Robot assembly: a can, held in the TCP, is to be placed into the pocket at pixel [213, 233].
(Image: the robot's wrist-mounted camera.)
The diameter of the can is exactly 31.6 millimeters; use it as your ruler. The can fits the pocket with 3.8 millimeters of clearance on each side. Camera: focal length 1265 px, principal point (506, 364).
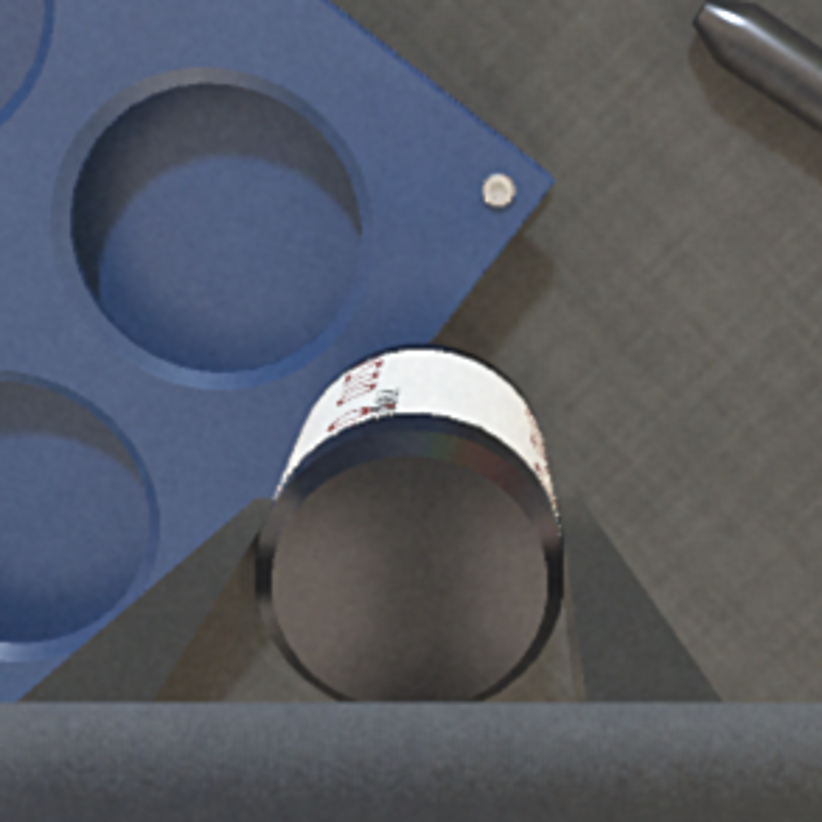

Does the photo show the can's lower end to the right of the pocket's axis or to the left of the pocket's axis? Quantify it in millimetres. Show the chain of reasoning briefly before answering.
Leading end at (423, 456), pocket at (213, 233)
Gap along the axis ≈ 8.9 mm
Pushed straight in, it lands at (426, 437)
Its miss has a component of 206.6 px right
Scale that way ≈ 7.37 px/mm
Offset = 206.6 / 7.37 = 28.0 mm
Answer: 28.0 mm right
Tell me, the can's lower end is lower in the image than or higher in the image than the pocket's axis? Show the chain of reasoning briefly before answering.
Leading end at (423, 456), pocket at (213, 233)
Gap along the axis ≈ 8.9 mm
Pushed straight in, it lands at (426, 437)
Its miss has a component of 204.7 px toward the bottom of the picture
Scale that way ≈ 7.22 px/mm
Offset = 204.7 / 7.22 = 28.4 mm
Answer: Lower
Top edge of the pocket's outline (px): (205, 83)
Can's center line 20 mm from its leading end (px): (417, 510)
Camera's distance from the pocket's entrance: 17.4 cm
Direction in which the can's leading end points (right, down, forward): [-0.03, -0.25, 0.97]
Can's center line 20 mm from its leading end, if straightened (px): (414, 506)
